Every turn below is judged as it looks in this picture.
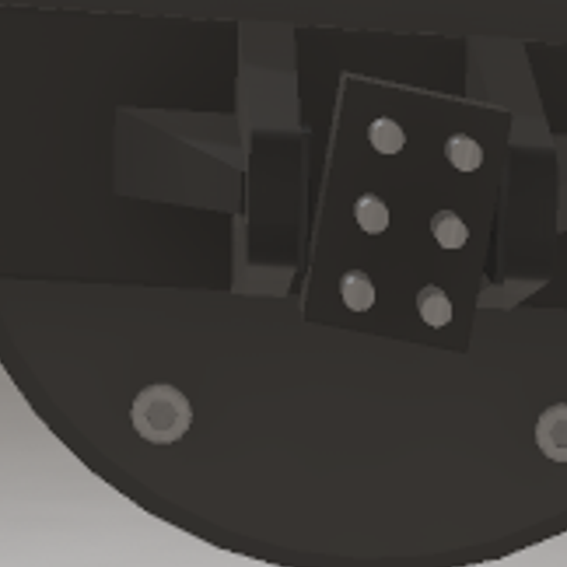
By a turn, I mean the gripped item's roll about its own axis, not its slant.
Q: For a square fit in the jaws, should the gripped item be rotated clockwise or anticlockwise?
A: Anticlockwise

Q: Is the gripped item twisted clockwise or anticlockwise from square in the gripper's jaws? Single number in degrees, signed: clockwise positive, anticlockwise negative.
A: +9
